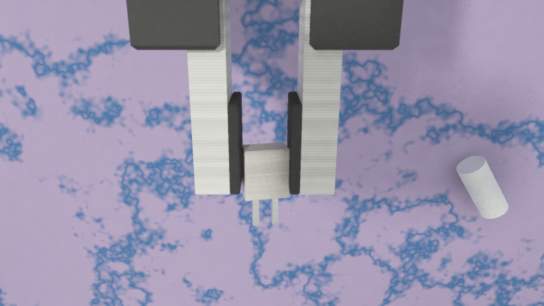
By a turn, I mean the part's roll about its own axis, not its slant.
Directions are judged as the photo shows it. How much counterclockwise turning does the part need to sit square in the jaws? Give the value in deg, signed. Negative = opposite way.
-11.2
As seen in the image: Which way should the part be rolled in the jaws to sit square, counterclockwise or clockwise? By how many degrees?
11.2° clockwise
